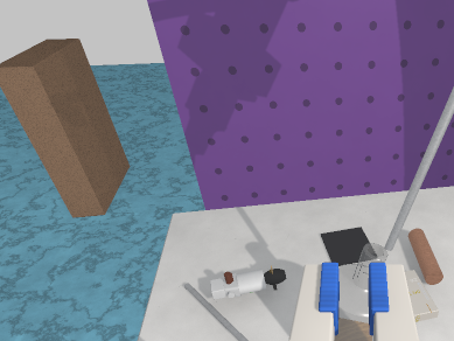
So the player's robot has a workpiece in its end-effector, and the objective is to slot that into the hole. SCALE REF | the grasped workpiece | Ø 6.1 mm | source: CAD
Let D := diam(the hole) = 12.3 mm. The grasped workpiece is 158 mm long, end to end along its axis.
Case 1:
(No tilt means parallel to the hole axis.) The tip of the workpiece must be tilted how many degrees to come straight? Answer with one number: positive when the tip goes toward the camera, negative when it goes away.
-6°

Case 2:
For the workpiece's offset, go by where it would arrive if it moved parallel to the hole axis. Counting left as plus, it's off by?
-8 mm

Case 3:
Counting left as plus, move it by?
8 mm

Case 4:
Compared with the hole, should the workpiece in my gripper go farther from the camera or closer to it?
It should go closer to the camera.

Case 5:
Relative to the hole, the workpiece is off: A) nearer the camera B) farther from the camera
B
